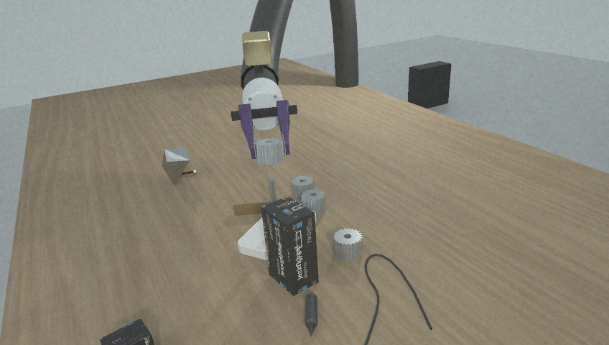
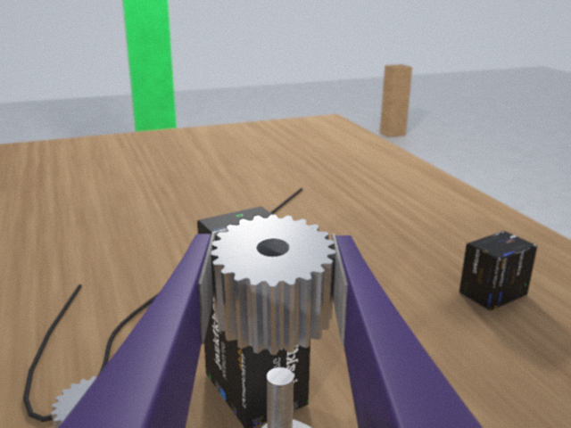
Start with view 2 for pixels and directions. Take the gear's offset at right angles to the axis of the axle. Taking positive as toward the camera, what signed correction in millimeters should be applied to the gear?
-1 mm

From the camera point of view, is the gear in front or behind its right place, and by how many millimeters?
In front, 1 mm

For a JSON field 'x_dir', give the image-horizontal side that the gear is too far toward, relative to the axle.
left

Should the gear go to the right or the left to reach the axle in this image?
The right

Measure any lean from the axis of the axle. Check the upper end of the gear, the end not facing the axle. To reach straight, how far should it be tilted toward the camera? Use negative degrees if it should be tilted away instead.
-7°
